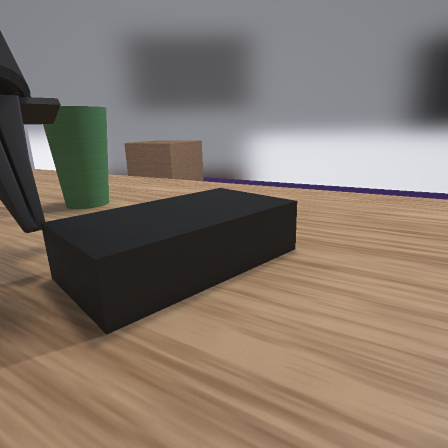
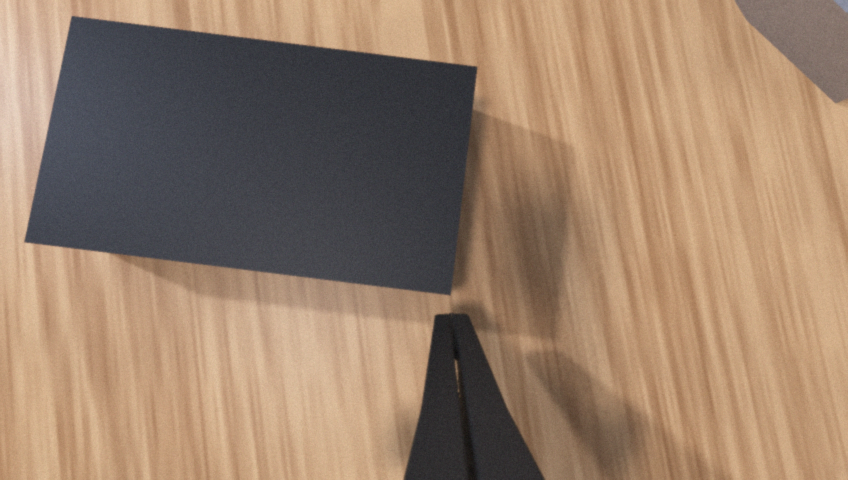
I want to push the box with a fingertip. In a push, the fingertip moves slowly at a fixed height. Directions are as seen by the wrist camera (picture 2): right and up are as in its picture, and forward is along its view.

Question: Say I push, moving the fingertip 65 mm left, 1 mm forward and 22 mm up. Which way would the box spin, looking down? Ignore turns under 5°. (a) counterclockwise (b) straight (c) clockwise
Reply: b
